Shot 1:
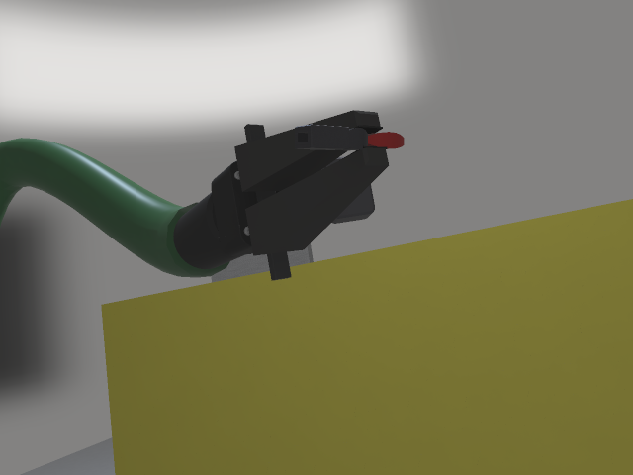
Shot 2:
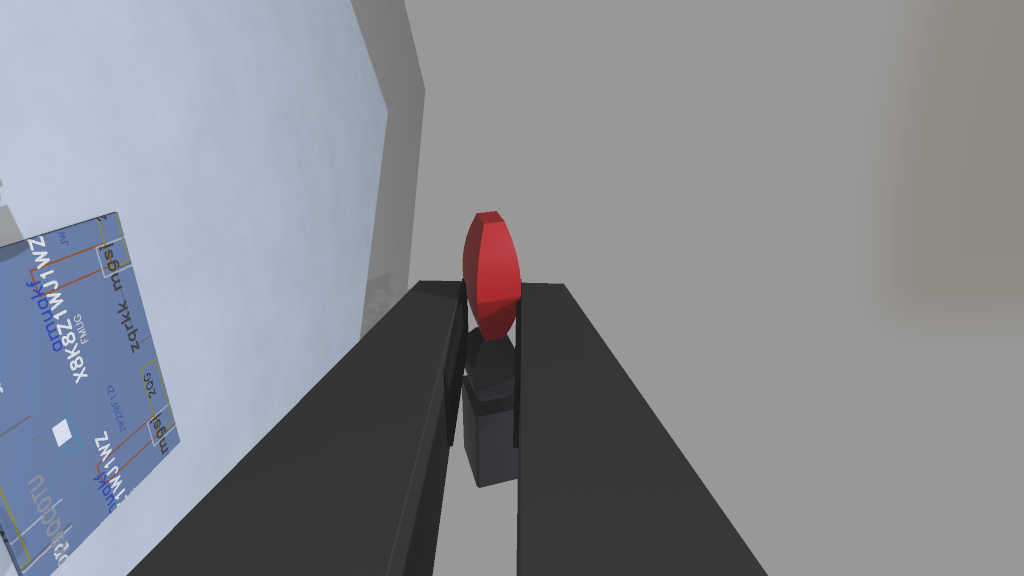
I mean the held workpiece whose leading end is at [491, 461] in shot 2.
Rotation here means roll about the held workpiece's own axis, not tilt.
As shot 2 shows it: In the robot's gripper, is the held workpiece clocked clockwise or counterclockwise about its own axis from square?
Counterclockwise
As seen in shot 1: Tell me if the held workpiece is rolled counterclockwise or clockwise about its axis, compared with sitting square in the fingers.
Clockwise
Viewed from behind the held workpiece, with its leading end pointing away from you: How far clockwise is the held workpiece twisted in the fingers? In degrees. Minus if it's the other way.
-18.7
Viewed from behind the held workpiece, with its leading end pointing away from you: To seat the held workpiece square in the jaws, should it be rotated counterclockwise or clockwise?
Clockwise
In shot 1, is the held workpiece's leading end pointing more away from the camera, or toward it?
Toward
